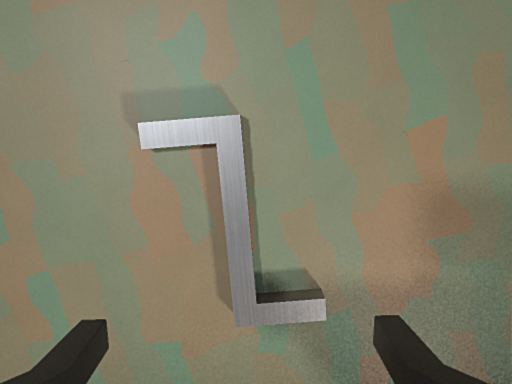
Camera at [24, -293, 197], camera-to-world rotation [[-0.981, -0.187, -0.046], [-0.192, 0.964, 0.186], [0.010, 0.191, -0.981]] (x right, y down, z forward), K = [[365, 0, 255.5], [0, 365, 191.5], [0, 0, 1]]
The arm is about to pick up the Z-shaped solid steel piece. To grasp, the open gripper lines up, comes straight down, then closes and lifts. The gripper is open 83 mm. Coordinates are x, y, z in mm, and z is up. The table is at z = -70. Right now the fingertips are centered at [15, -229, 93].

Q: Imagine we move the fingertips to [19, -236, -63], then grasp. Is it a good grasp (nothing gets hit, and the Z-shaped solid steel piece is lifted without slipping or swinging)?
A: Yes

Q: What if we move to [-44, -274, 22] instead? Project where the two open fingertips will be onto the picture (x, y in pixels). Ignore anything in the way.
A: [297, 188] and [467, 186]

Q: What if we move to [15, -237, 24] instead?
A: [164, 238] and [332, 236]
